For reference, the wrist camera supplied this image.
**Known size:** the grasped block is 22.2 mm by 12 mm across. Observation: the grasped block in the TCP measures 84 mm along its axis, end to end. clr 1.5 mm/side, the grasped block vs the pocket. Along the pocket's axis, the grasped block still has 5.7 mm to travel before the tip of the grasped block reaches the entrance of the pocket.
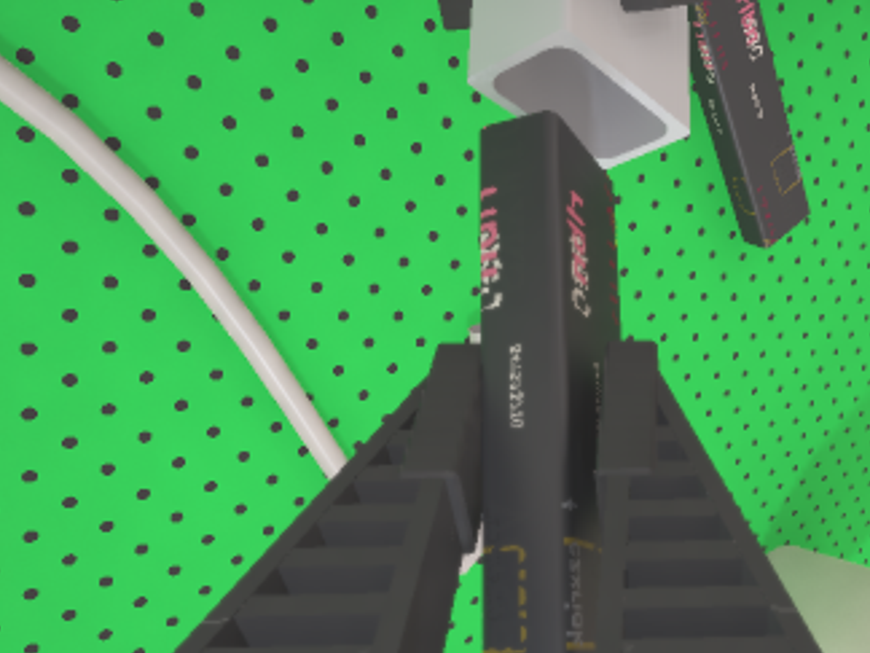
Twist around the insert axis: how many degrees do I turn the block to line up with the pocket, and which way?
17°, counterclockwise
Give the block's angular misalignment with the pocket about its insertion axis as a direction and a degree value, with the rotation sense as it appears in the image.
clockwise 17 deg
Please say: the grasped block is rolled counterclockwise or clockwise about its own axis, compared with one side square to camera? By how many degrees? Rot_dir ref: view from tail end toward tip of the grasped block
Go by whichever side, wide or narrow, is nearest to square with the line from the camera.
counterclockwise, 25°
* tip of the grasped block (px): [550, 157]
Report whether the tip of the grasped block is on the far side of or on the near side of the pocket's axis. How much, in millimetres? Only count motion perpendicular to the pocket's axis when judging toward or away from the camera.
far side, 4.4 mm
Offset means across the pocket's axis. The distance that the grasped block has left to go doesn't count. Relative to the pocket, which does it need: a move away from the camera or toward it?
toward
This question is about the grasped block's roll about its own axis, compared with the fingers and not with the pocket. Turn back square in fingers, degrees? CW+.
+18°
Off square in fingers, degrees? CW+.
-18°
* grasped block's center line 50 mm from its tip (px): [560, 492]
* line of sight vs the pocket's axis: 55°
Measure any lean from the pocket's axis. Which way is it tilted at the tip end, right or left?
left
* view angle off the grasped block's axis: 58°
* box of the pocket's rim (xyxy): [493, 47, 665, 158]
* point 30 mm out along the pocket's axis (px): [579, 299]
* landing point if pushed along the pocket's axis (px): [551, 123]
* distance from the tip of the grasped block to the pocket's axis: 6.4 mm
